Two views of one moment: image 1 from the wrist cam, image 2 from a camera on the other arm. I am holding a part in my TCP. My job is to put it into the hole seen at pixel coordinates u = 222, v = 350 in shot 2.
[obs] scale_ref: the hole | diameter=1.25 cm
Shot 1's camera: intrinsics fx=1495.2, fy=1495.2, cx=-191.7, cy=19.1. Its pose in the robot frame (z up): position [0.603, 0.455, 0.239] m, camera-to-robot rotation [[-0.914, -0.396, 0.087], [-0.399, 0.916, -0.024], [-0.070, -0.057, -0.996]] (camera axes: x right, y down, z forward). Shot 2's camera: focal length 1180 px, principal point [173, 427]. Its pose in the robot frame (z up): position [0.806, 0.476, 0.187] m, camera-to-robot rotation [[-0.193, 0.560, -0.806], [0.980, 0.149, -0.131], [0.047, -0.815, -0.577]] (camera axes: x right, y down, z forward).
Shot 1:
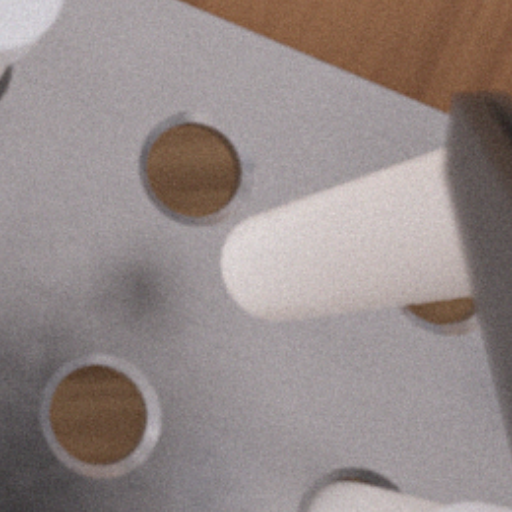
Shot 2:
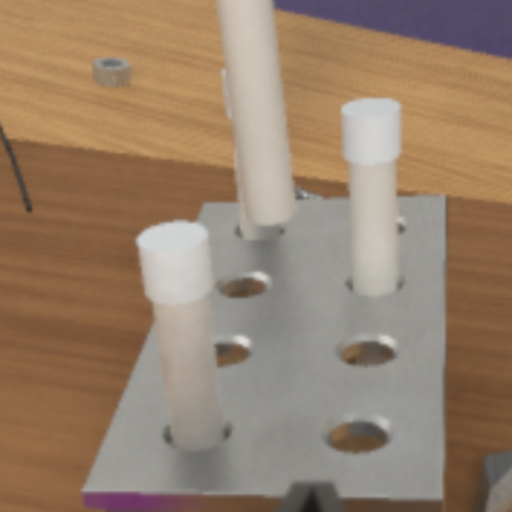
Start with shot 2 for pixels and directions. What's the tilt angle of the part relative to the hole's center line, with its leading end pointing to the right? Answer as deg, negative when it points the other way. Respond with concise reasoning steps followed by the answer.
Leading end at [271, 216]
30 mm back along its center line: [254, 84]
If it were straight, that would be at [260, 84]
The difference has a component of 6.1 px to the left
At about 4.74 px/mm, that's 6.1 / 4.74 = 1.3 mm
Its rear end leans asin(1.3 / 30) = 2° that way, so its leading end points to the right
Answer: 2
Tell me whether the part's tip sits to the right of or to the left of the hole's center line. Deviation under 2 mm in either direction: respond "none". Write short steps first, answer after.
Leading end at [271, 216], hole at [222, 350]
Gap along the axis ≈ 31.9 mm
Pushed straight in, it lands at [281, 339]
Its miss has a component of 59.0 px to the right
Scale that way ≈ 4.18 px/mm
Offset = 59.0 / 4.18 = 14.1 mm
Answer: right
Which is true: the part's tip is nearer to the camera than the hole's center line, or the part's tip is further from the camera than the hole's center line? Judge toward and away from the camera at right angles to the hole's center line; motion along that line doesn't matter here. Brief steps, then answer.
Shot 2: leading end at [271, 216], hole at [222, 350]
Shot 1: leading end at [271, 267], hole at [196, 168]
Let g be the gap along the axis, d the offset away from shot 2's camera, and s the offset to the right in shot 2
s ≈ 14.1 mm
In shot 2 it looks 28.7 mm out along the axis: 0.87 g + 0.5 d - 0.01 s = 28.7
In shot 1 it looks 2.5 mm out along the axis: 0.27 g + 0.77 d - 0.58 s = 2.5
Solving: g = 31.5 mm, d = 2.8 mm
Answer: further
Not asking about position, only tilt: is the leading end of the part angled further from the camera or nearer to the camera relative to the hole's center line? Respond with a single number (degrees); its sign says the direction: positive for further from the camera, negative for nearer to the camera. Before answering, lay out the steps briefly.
If it were straight, the part would be seen about 66° from end-on
It's seen about 68° from end-on
Its rear end leans 68 - 66 = 2° further from the camera, so its leading end points nearer to the camera
Answer: -2
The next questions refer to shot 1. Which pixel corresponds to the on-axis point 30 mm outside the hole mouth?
[264, 137]
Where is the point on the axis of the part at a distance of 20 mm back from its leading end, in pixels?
[343, 250]
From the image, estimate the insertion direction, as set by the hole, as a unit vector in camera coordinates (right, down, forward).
[0.00, 0.21, 0.98]
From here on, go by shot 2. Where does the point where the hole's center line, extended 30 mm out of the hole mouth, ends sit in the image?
[210, 235]
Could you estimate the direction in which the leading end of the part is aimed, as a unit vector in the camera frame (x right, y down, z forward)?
[0.16, 0.84, 0.52]
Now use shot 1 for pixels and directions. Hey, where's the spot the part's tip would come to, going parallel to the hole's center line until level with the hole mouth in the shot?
[197, 279]
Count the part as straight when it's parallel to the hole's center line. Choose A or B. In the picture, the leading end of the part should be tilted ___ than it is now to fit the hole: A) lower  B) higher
B
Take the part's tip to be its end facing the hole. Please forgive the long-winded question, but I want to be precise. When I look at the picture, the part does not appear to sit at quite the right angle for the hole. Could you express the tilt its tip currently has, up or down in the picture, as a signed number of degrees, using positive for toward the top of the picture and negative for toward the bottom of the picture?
-2°
